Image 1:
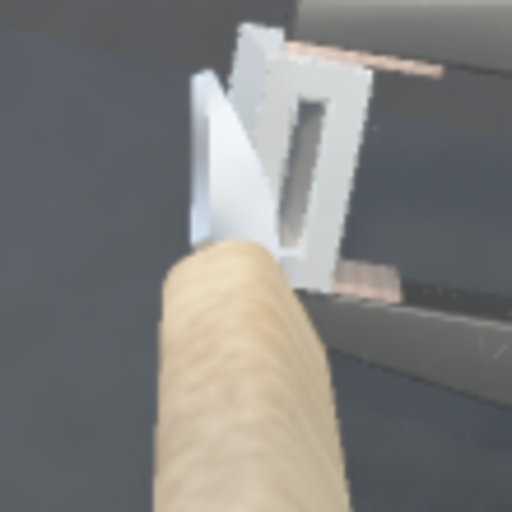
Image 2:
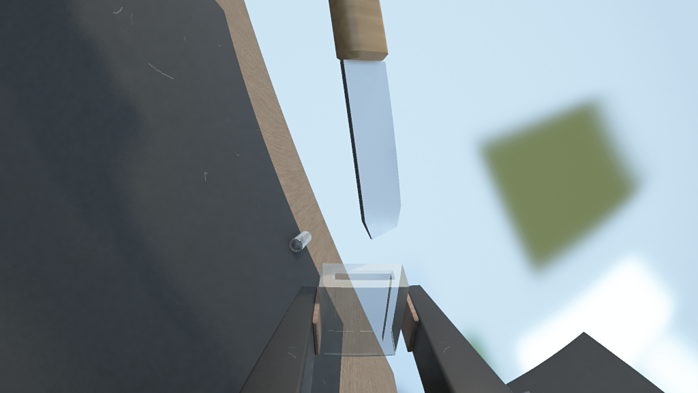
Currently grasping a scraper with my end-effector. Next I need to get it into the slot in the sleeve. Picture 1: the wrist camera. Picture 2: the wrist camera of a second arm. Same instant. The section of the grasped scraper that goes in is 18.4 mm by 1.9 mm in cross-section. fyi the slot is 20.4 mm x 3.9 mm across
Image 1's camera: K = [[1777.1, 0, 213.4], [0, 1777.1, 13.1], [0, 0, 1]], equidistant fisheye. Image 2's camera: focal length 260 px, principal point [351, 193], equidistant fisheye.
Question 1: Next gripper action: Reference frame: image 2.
Swing the scraper's rear end 9° to the right, pivoting on its tip. Twist it 37° clockwise, as seen from its rear end. Move the scraper 0.0065 m to the left and 0.0126 m toward the viewer. Then guide it straight in.
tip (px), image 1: [232, 118]
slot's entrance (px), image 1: [300, 176]
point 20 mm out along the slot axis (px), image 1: [320, 208]
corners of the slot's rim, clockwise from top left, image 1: [299, 100], [328, 105], [300, 251], [271, 247]
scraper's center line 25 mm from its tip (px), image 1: [236, 185]
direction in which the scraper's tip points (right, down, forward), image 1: [-0.01, -0.25, 0.97]
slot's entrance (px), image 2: [363, 275]
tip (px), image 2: [384, 232]
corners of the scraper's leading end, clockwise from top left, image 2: [370, 238], [395, 225], [397, 226], [372, 239]
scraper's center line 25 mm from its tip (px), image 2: [377, 167]
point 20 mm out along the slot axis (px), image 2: [366, 225]
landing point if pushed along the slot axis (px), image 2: [382, 257]
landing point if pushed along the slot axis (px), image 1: [225, 104]

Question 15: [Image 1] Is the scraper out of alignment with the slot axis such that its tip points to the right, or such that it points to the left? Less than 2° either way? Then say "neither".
right

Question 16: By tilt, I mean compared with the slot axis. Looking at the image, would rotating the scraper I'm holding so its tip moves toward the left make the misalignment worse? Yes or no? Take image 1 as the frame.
No
